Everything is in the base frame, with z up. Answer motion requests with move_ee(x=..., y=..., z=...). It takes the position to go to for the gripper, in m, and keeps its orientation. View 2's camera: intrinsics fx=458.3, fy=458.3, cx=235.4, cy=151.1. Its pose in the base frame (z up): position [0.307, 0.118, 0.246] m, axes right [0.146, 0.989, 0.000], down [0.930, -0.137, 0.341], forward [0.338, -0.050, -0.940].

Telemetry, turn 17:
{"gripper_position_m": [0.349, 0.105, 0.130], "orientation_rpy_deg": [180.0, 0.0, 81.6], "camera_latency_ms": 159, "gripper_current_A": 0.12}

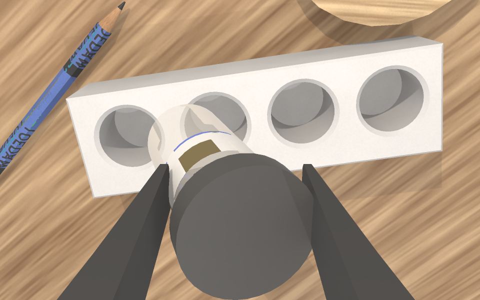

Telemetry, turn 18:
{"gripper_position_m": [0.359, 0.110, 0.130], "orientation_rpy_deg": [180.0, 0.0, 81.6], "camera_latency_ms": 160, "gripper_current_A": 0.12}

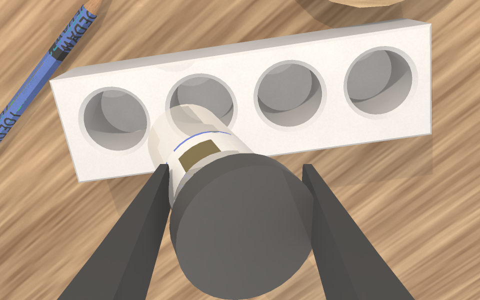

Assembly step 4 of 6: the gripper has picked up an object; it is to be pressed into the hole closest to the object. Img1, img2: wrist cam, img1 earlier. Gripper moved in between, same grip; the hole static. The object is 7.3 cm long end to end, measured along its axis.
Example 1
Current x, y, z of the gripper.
[0.359, 0.110, 0.130]
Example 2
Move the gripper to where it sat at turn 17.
move_ee(x=0.349, y=0.105, z=0.130)
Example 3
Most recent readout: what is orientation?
[180.0, 0.0, 81.6]
